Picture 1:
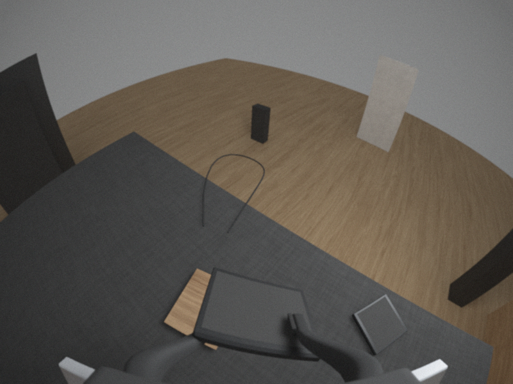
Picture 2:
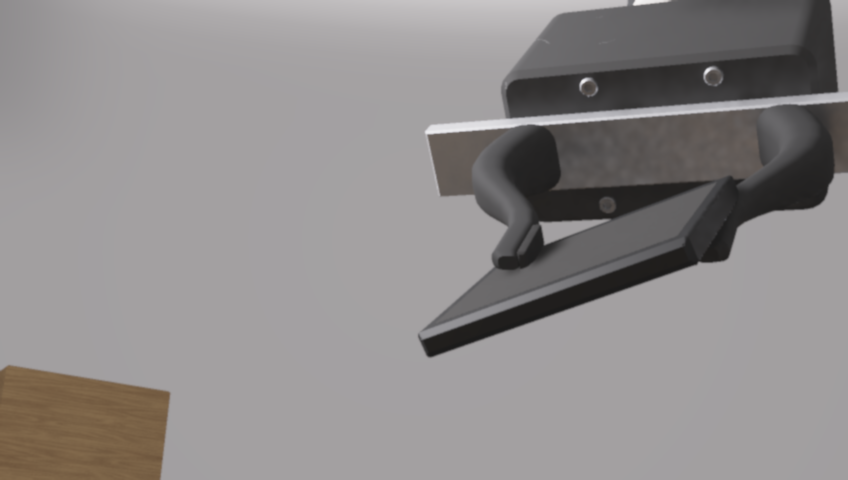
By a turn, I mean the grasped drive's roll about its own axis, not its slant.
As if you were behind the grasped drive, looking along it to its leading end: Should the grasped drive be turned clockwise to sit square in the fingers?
No
